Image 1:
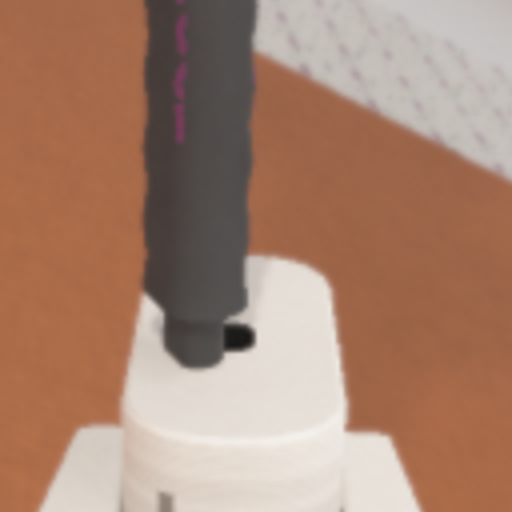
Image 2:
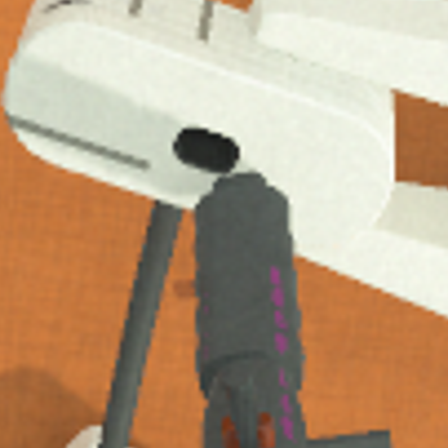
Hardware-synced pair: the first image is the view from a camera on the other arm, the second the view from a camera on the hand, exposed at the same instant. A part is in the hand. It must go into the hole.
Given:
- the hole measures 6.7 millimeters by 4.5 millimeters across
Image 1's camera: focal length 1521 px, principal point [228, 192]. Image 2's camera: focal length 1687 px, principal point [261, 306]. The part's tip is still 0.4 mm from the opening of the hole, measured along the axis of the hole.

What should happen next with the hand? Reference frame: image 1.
Tilt the part's rear end 5 degrees farther from the camera, pivoting on its tip. Roll it 28 degrees clockwise, as seen from its rear end. Move the part 3.0 mm right and 5.0 mm farther from the camera. Then push it straight in.
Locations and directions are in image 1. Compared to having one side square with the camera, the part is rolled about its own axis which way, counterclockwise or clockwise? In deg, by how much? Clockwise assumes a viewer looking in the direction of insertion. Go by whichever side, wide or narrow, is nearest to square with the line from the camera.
counterclockwise, 26 degrees
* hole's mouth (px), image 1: [226, 336]
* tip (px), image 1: [192, 353]
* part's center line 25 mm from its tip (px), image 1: [199, 76]
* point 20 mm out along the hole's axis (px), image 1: [231, 119]
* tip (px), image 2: [240, 187]
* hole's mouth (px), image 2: [206, 150]
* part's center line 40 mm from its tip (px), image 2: [253, 418]
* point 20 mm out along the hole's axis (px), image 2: [190, 248]
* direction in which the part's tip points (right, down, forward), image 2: [-0.04, -0.59, 0.81]
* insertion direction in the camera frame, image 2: [0.05, -0.57, 0.82]
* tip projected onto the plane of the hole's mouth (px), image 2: [241, 186]
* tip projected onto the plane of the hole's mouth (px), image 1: [192, 357]
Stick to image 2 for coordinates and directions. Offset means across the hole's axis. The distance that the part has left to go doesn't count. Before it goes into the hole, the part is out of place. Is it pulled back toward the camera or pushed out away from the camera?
Pushed out
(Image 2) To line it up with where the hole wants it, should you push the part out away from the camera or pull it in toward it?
Pull in
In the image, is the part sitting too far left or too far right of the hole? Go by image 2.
Right
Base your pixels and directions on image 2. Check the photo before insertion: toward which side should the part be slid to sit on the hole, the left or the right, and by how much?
The left, 4.3 mm
